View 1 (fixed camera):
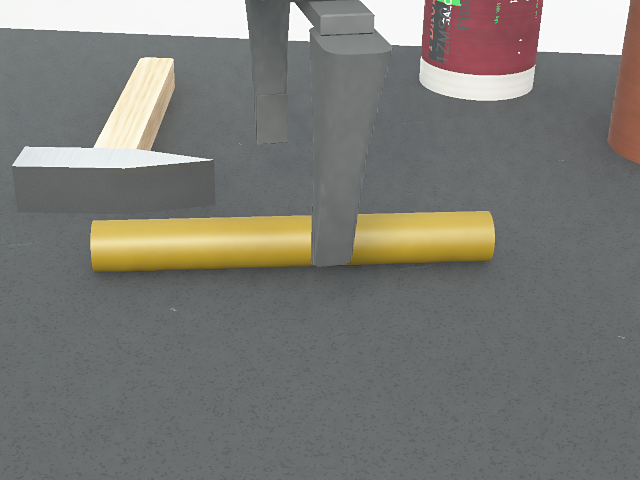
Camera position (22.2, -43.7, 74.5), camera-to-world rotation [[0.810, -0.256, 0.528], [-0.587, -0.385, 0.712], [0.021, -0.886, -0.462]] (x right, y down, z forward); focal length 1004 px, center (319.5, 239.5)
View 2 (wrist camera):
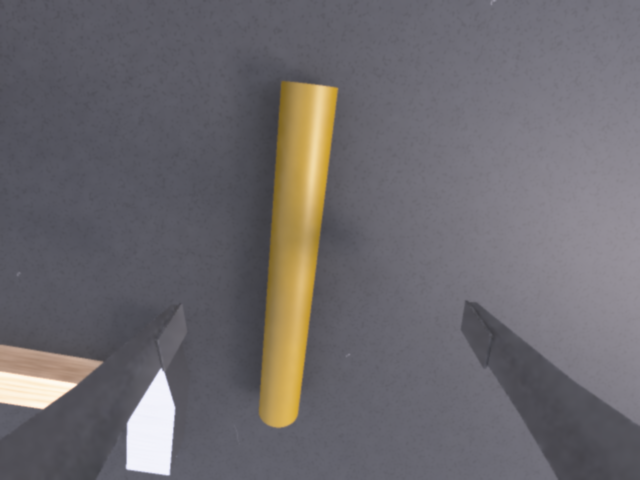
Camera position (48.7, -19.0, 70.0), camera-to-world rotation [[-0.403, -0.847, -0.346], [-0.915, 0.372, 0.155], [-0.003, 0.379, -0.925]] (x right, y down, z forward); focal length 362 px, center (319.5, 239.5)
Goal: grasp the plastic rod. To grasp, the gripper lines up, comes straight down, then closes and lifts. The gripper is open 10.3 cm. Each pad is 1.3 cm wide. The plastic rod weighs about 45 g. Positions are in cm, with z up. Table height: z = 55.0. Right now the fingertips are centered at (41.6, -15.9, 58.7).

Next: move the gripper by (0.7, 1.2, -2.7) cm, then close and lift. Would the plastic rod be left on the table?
No.

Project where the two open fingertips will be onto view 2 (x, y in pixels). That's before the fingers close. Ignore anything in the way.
(175, 279) and (409, 277)

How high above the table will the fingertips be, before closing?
1.0 cm

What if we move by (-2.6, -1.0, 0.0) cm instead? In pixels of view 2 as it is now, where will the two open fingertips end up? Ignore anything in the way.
(242, 359) and (506, 357)
